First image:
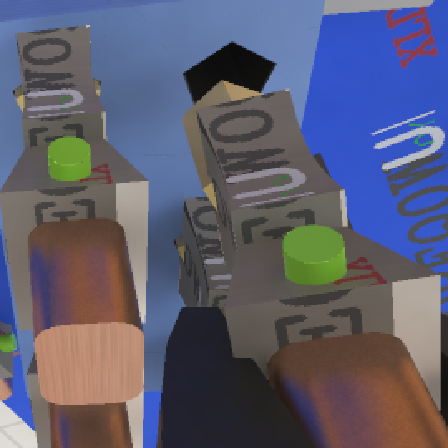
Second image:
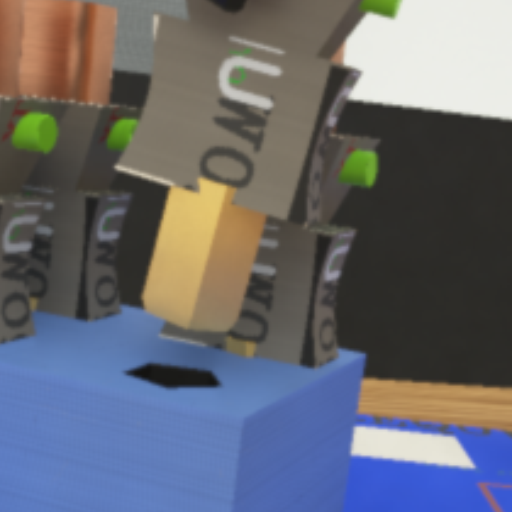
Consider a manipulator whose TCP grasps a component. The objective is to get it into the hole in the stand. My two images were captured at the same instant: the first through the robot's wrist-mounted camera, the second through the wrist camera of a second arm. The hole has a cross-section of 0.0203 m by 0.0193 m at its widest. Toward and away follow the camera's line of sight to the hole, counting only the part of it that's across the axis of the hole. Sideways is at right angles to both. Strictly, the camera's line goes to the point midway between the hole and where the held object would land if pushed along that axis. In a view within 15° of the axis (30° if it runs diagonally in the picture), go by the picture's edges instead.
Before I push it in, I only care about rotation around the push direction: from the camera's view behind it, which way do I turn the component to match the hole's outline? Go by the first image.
Clockwise
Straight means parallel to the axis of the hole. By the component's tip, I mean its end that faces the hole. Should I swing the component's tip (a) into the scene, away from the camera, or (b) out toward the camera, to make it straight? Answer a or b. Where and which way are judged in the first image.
b
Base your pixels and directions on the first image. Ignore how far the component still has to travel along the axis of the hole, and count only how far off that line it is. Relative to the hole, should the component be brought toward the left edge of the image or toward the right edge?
It should be brought toward the right edge.
